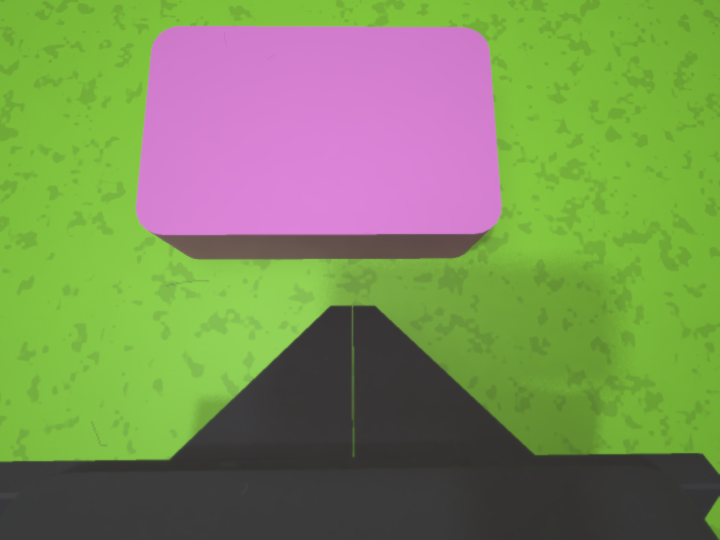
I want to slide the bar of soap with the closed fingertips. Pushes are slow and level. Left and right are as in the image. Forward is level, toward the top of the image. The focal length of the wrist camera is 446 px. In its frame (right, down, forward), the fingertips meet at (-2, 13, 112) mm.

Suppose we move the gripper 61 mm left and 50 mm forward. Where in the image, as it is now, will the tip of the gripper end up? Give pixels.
(126, 139)

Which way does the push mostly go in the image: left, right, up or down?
left

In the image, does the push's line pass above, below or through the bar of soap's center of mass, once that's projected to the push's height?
Below it

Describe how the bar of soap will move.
It slides, and turns clockwise by about 25° (seen from above).

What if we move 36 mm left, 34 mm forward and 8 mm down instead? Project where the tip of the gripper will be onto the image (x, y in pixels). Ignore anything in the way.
(224, 203)

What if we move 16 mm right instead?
(415, 323)

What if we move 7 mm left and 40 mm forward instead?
(327, 174)

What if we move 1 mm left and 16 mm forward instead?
(348, 261)
